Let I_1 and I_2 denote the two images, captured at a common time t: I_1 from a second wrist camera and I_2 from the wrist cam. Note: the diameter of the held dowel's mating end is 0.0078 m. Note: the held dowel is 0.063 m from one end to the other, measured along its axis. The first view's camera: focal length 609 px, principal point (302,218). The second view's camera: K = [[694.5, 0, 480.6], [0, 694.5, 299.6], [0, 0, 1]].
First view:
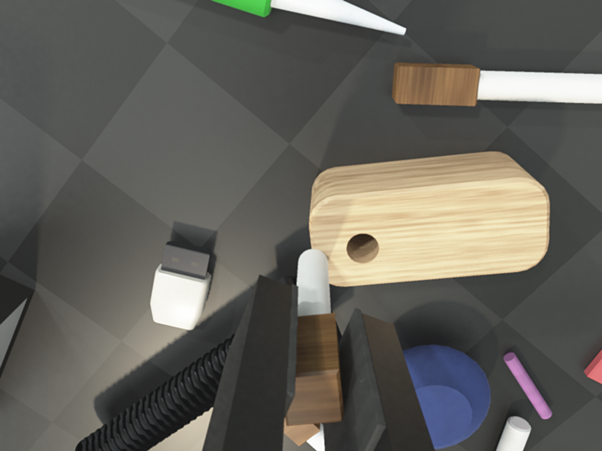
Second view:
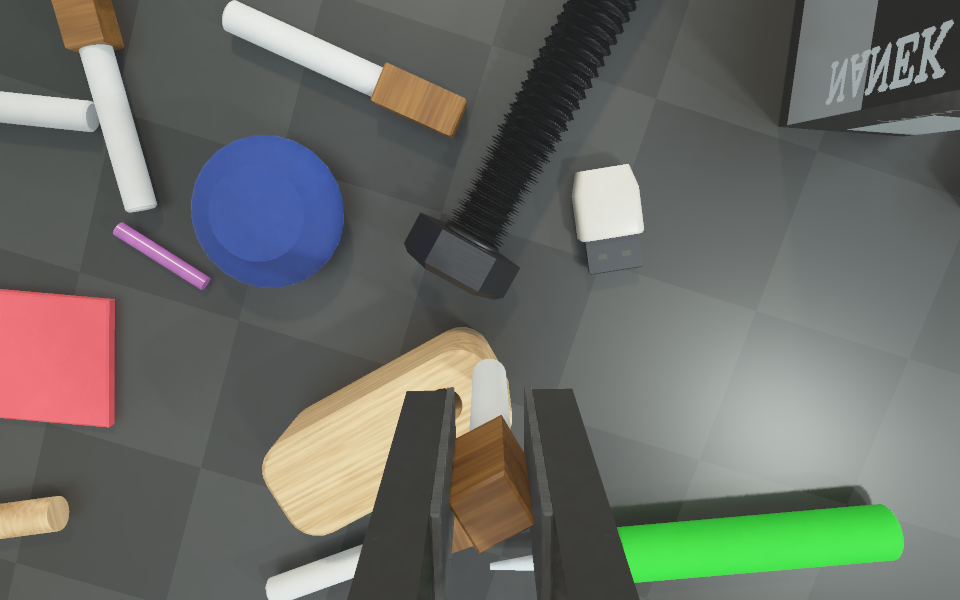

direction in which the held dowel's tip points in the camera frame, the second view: [0.01, -0.22, 0.98]
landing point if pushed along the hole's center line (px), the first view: (313,259)
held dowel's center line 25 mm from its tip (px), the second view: (489,414)
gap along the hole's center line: 1.5 mm
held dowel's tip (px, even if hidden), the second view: (489,373)
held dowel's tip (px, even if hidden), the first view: (313,262)
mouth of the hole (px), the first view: (362,248)

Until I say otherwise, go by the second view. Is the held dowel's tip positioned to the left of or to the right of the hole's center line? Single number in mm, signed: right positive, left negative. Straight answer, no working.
9.8
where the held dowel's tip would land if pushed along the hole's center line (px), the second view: (489,372)
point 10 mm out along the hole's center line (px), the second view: (441,419)
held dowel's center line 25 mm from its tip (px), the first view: (312,302)

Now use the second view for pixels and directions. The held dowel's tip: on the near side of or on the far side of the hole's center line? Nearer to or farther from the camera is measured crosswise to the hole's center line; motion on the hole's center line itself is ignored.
near side

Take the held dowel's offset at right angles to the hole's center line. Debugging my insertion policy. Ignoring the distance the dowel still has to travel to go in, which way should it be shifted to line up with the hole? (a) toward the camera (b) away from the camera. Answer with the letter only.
b
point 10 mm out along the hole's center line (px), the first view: (364,264)
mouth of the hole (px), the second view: (444,405)

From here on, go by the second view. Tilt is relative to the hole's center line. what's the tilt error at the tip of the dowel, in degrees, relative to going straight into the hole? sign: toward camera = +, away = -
+3.4°
